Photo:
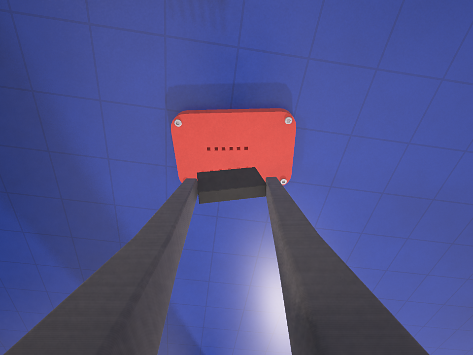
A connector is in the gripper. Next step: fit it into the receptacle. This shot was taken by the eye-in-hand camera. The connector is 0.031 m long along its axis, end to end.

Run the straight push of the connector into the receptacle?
No. Tilt the connector's rear end 9° left and 8° farther from the camera, pivoting on its leading end. Then guide it straight in.
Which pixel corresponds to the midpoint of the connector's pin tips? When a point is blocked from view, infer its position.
(225, 169)
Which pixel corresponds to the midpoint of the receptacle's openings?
(227, 148)
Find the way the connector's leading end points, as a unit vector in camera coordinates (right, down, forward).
[-0.17, -0.39, 0.91]
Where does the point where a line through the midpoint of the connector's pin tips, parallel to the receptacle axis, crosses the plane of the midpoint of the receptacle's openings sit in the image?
(227, 148)
